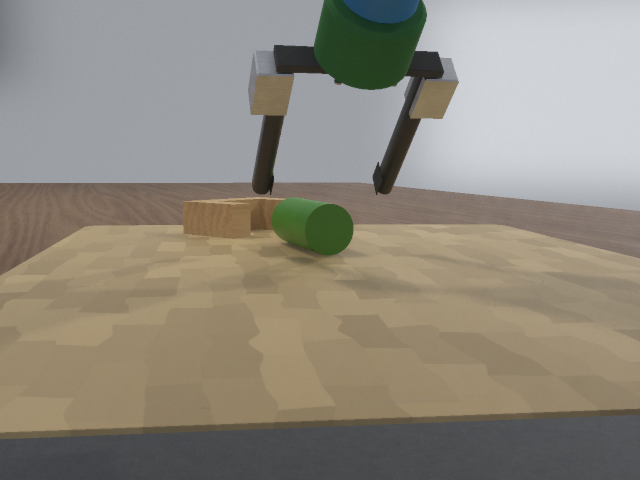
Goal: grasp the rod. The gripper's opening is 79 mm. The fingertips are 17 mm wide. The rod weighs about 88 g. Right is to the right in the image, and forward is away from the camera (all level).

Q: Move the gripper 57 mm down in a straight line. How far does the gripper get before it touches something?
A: About 44 mm
